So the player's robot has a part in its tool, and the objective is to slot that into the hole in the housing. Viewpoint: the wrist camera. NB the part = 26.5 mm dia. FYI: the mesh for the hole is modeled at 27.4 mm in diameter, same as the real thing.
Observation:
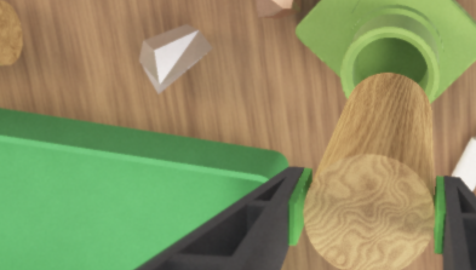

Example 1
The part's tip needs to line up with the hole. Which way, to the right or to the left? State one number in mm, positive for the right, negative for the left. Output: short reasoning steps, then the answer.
Leading end at [388, 115], hole at [390, 76]
Gap along the axis ≈ 39.3 mm
Pushed straight in, it lands at [394, 82]
Its miss has a component of 4.3 px to the right
Scale that way ≈ 2.81 px/mm
Offset = 4.3 / 2.81 = 1.5 mm
Final answer: -1.5

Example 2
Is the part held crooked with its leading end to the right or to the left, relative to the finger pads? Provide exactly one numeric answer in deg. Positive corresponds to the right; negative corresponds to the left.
0

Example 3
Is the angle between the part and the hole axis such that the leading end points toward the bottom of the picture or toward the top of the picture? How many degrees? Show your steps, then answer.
Leading end at [388, 115]
50 mm back along its center line: [378, 169]
If it were straight, that would be at [377, 177]
The difference has a component of 8.0 px toward the top of the picture
At about 3.88 px/mm, that's 8.0 / 3.88 = 2.1 mm
Its rear end leans asin(2.1 / 50) = 2° that way, so its leading end points toward the bottom of the picture
Final answer: down, 2°

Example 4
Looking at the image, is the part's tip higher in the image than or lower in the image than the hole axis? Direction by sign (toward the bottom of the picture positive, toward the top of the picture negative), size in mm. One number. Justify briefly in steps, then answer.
Leading end at [388, 115], hole at [390, 76]
Gap along the axis ≈ 39.3 mm
Pushed straight in, it lands at [394, 82]
Its miss has a component of 6.2 px toward the bottom of the picture
Scale that way ≈ 2.74 px/mm
Offset = 6.2 / 2.74 = 2.3 mm
Final answer: 2.3

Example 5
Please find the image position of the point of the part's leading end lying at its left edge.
[345, 115]

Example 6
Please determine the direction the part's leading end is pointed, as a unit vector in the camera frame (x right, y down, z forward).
[0.02, -0.29, 0.96]

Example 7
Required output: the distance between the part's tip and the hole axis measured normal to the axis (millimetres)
2.7 mm
